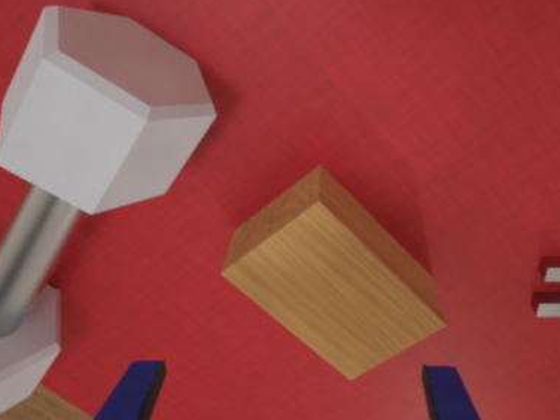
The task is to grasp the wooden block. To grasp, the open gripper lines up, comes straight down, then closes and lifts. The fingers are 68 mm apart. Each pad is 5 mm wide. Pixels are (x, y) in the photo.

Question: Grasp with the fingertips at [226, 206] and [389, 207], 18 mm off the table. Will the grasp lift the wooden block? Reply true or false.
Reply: false
